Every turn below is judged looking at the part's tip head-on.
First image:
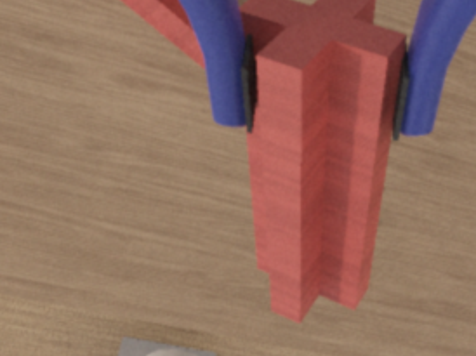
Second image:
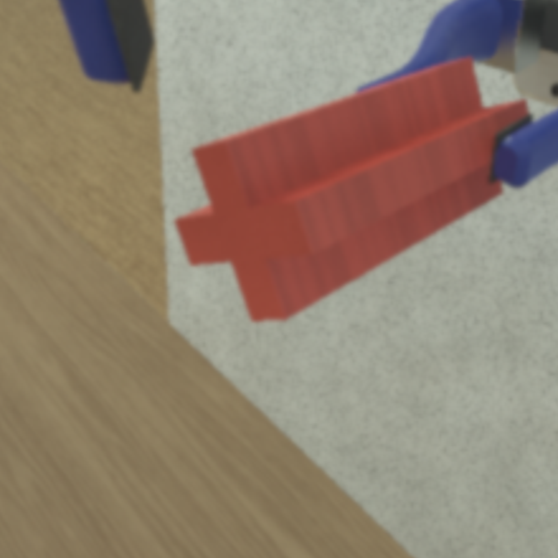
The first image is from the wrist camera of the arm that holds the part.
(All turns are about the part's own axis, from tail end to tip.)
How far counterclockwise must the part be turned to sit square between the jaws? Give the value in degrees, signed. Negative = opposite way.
-26
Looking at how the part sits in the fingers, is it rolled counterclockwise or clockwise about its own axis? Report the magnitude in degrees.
Counterclockwise, 26 degrees
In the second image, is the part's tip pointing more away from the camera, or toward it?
Toward
